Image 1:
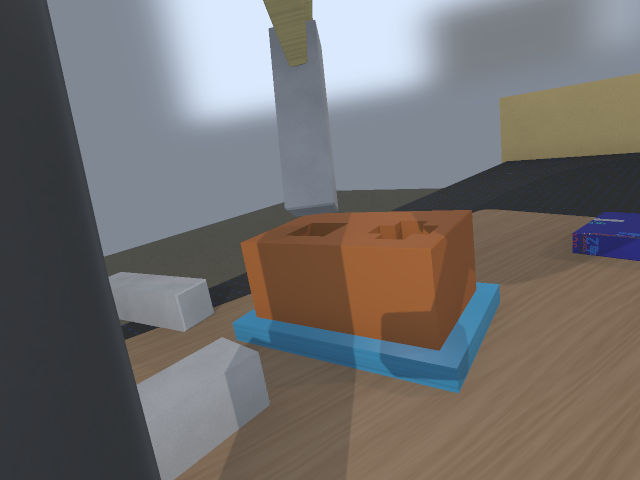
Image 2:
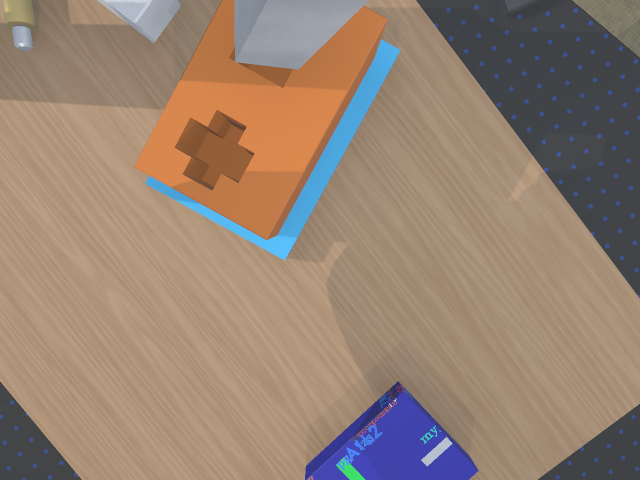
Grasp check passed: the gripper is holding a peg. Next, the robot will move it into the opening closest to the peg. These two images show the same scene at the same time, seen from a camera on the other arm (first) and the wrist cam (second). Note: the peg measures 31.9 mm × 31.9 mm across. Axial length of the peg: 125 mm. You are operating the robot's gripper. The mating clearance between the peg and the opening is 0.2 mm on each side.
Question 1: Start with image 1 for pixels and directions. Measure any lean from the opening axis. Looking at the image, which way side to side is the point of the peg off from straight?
Left

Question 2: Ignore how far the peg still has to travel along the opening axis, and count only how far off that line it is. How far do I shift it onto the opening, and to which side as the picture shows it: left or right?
1 mm to the right

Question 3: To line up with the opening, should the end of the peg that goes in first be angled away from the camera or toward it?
away

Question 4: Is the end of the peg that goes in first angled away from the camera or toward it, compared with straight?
toward
